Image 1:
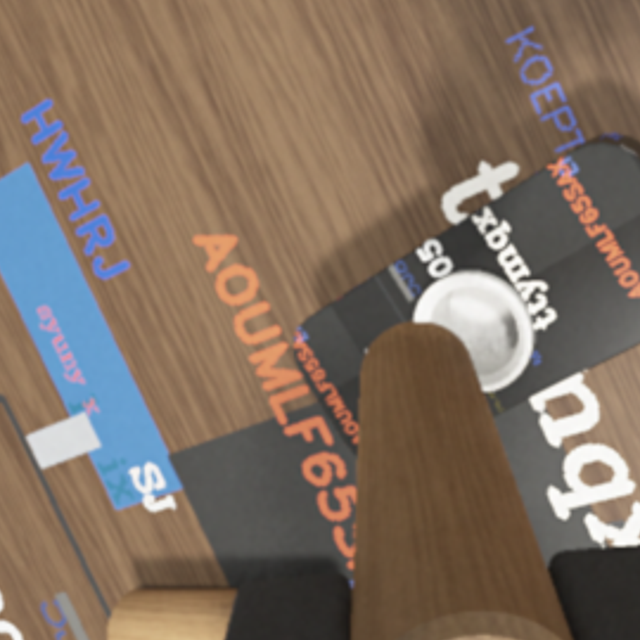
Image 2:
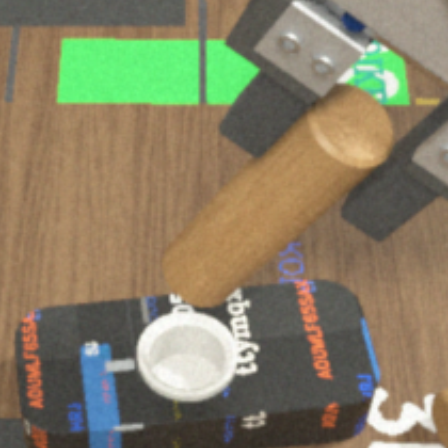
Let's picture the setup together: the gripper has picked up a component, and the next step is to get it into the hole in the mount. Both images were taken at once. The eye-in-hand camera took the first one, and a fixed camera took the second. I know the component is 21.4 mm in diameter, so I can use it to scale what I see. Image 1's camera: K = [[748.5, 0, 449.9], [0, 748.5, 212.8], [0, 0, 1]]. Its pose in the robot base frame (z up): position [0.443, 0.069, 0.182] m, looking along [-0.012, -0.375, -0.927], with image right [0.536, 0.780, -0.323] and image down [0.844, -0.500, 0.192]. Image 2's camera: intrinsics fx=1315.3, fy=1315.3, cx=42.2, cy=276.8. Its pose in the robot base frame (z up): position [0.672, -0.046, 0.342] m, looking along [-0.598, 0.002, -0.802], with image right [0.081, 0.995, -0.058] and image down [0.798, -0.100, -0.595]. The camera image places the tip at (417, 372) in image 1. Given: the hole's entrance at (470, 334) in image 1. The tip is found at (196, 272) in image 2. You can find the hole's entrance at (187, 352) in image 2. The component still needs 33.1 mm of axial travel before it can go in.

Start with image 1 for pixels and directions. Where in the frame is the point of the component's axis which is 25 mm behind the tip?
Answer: (426, 433)
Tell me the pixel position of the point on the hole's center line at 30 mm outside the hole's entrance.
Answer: (424, 386)
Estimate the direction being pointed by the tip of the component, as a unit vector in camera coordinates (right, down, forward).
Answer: [-0.10, -0.17, 0.98]
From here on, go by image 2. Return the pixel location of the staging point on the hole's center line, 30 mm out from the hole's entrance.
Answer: (190, 291)
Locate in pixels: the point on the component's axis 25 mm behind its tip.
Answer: (238, 232)
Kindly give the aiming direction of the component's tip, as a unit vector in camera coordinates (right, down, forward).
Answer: [-0.32, 0.40, 0.86]
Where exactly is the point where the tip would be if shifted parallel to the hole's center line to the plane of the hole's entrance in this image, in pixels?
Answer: (192, 341)
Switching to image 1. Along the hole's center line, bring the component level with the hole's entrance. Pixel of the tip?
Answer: (469, 316)
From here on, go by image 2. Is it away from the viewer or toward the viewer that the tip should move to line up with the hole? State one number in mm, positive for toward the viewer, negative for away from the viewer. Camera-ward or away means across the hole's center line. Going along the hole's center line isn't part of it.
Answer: +4
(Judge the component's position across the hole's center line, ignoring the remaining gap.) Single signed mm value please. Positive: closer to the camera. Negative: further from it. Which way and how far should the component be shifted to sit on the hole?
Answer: 4
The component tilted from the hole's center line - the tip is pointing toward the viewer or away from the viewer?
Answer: Away
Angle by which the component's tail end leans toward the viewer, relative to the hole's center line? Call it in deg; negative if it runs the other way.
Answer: +9
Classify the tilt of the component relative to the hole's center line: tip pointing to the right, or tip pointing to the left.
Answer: Left
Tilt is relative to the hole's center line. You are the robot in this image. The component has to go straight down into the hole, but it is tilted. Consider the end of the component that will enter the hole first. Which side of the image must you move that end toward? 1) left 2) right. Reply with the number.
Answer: 2
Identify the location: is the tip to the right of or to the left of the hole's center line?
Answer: Right
